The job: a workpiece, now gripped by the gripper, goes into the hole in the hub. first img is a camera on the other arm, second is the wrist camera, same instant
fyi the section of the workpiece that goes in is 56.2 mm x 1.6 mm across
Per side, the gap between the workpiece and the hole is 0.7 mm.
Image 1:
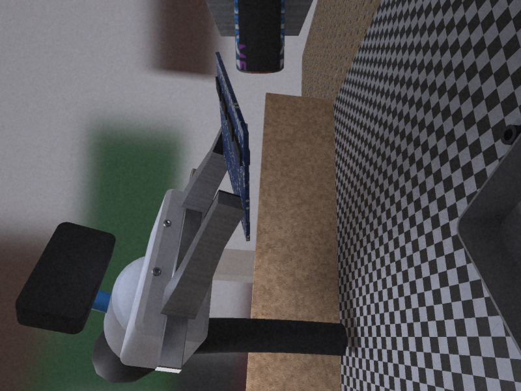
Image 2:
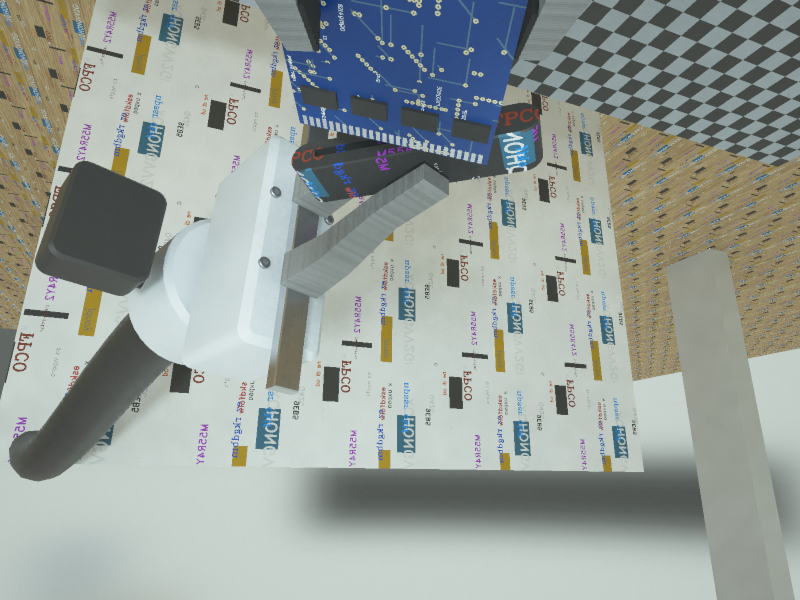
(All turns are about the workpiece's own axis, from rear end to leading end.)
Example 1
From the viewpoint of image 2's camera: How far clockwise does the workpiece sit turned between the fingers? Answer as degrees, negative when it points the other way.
+13
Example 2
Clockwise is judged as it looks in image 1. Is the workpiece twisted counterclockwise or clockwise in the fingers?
counterclockwise
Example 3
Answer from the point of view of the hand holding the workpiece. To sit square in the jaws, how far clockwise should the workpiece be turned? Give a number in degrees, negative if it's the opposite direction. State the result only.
-13
